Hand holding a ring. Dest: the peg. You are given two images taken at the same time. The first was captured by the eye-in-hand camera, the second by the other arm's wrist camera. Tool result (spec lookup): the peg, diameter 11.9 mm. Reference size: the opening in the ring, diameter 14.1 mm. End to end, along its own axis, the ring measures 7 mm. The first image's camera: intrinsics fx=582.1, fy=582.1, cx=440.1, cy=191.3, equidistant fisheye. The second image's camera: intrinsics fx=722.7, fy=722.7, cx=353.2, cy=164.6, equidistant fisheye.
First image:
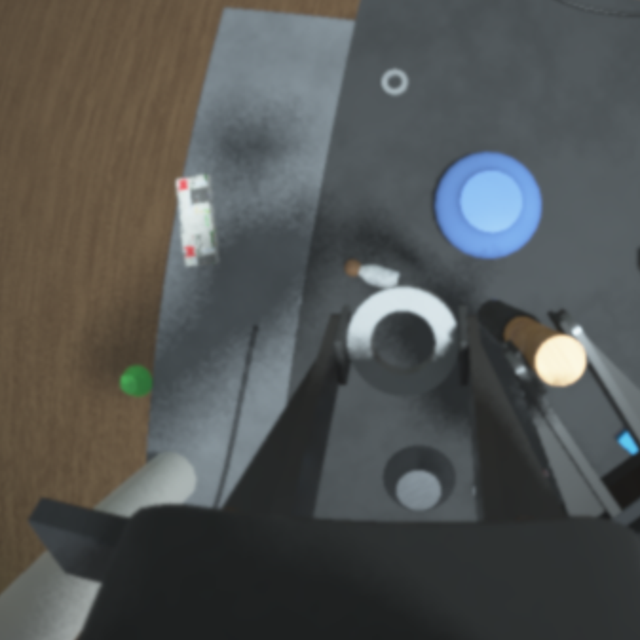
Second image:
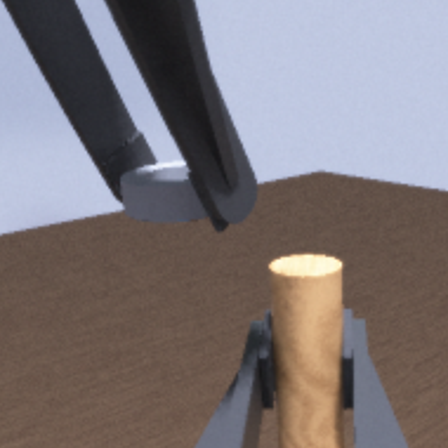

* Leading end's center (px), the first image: x=404, y=337
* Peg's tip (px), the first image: x=560, y=361
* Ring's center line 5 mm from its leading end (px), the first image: x=403, y=341
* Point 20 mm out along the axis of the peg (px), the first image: x=581, y=375
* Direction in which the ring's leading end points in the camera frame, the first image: [-0.02, 0.09, 1.00]
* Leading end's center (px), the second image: x=181, y=206
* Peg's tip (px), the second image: x=305, y=265
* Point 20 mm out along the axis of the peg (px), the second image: x=302, y=144
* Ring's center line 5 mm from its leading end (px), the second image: x=179, y=182
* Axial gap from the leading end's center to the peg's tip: 4.4 mm
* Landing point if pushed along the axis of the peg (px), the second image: x=183, y=227
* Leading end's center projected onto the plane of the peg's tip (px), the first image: x=405, y=335

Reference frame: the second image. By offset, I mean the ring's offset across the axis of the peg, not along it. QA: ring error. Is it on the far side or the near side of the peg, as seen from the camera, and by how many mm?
Far side, 29.6 mm

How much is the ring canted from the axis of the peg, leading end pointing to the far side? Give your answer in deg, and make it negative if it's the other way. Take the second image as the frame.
+2

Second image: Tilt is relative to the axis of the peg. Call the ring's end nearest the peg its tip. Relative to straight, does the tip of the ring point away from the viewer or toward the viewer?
away

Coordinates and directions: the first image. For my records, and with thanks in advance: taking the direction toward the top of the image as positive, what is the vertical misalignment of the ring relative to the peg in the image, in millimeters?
+6.6 mm
